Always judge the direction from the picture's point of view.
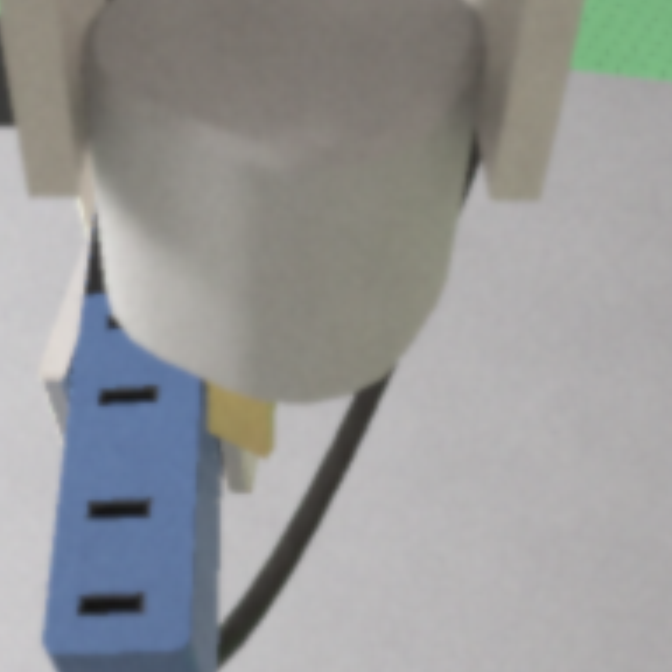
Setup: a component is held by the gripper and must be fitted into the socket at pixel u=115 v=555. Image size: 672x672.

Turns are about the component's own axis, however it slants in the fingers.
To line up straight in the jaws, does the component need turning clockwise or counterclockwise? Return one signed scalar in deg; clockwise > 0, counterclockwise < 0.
-30.4

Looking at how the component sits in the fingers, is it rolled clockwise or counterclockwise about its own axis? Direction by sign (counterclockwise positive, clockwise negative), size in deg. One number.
-30.4
